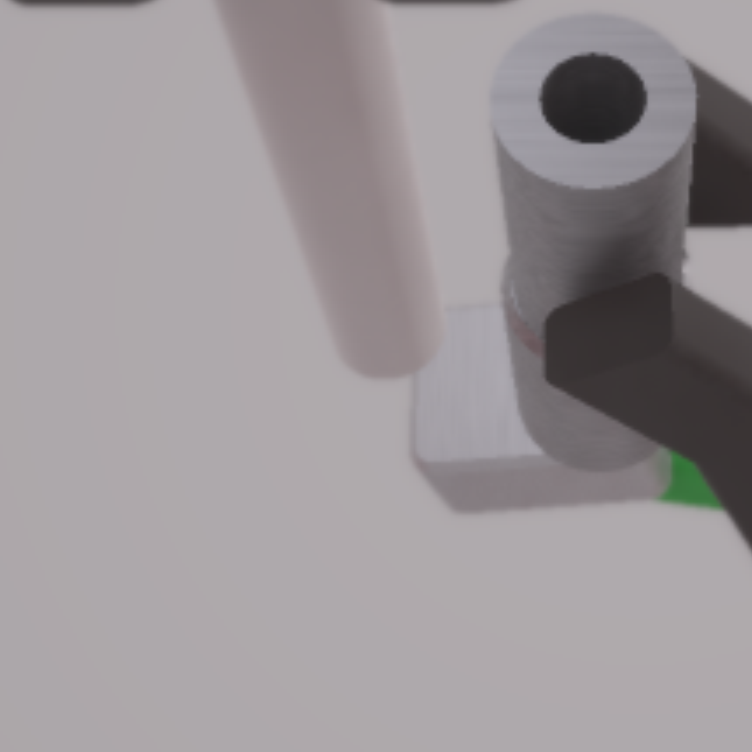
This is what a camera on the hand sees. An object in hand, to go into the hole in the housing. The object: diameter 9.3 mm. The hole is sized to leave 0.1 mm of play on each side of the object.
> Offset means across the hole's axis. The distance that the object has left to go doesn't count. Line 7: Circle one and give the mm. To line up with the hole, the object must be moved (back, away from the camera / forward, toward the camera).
Back, away from the camera, 21.0 mm

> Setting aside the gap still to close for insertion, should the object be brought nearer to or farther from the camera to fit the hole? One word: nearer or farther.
farther

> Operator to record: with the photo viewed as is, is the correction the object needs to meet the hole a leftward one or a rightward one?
Rightward

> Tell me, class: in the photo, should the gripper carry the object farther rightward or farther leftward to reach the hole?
It should carry it farther rightward.

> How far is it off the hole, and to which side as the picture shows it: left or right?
19.8 mm to the left
